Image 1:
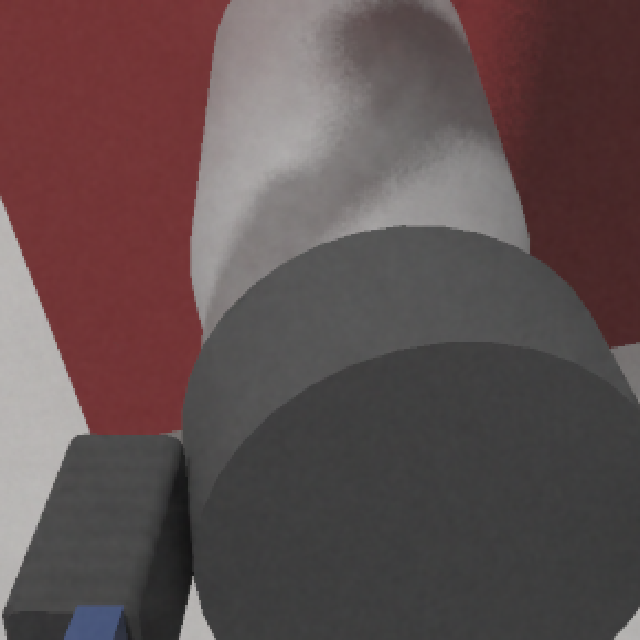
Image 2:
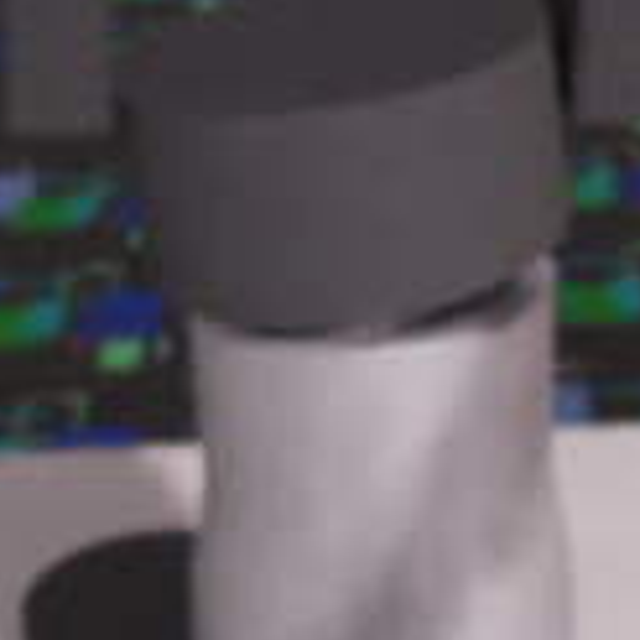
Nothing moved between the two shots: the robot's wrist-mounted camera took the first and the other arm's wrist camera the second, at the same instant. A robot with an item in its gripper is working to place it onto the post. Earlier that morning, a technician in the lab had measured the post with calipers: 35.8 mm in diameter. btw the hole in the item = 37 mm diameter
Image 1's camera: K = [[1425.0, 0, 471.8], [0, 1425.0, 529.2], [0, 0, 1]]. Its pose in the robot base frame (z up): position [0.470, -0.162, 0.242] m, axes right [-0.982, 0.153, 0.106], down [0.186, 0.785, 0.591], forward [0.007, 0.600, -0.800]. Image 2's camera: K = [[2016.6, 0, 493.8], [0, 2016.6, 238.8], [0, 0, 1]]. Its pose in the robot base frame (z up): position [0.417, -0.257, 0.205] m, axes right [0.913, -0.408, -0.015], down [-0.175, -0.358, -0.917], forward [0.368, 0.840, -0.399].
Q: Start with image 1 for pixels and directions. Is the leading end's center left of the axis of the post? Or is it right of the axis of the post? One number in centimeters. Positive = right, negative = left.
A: 0.2
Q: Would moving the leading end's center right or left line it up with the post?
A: Left
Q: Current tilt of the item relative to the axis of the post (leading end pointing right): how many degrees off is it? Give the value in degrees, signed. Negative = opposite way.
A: -6
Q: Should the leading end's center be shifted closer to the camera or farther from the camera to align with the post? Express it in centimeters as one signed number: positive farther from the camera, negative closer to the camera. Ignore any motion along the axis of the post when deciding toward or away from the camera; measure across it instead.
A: 0.5
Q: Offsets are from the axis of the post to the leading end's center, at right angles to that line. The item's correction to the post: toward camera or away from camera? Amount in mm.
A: Away from camera, 5 mm.
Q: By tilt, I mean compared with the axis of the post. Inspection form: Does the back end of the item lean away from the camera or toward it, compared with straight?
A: The back end leans 2° away from the camera.
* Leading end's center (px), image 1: (401, 422)
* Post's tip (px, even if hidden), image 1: (379, 433)
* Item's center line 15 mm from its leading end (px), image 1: (430, 519)
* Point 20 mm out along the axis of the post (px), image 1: (391, 556)
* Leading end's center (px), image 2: (358, 236)
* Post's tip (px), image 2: (370, 269)
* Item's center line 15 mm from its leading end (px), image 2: (334, 86)
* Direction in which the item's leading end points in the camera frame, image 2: [0.12, 0.91, 0.39]
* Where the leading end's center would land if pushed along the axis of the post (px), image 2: (361, 292)
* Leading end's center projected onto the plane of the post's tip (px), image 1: (397, 389)
